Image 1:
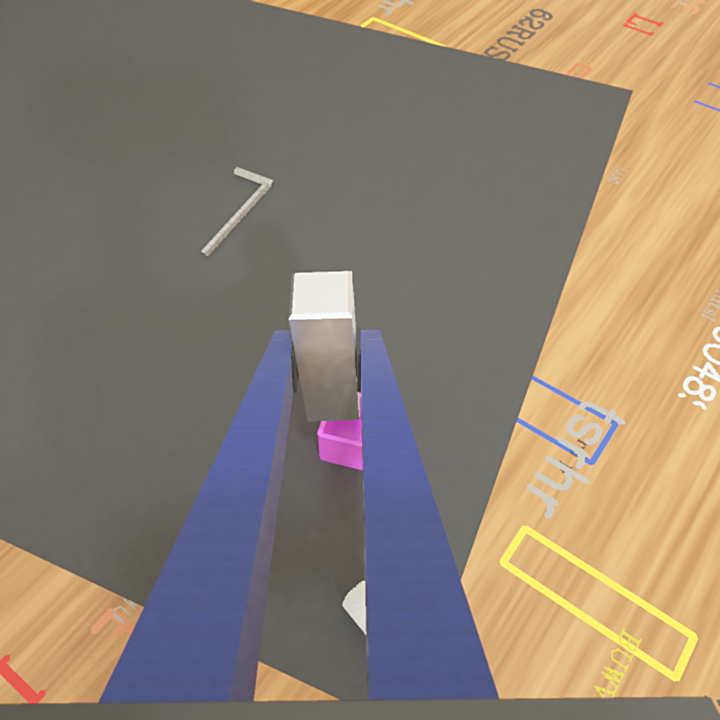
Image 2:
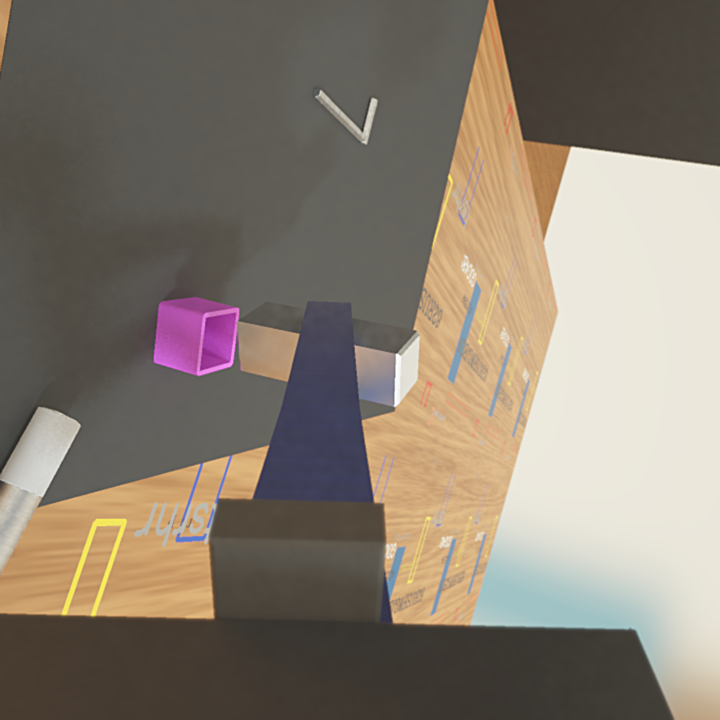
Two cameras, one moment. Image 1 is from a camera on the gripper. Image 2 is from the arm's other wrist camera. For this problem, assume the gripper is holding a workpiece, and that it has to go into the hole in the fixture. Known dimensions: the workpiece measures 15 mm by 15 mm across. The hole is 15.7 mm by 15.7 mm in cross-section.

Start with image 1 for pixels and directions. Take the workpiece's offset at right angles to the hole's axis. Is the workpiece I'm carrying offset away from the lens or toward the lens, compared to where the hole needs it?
It's offset toward the lens.

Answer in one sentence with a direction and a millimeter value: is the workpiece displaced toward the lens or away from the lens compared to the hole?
It is displaced 1.4 mm toward the lens.

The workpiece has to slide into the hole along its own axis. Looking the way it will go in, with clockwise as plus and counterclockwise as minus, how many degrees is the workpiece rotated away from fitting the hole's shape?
-15.8°

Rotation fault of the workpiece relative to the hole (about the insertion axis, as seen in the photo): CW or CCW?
CCW

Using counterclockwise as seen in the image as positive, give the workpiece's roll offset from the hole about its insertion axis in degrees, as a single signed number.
15.8

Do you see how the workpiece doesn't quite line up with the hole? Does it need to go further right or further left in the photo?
It needs to go further right.

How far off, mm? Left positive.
5.8 mm

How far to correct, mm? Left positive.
-5.8 mm

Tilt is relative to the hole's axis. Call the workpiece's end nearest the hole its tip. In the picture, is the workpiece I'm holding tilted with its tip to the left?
No

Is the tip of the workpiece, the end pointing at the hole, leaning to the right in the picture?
Yes

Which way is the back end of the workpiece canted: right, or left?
It's canted left.
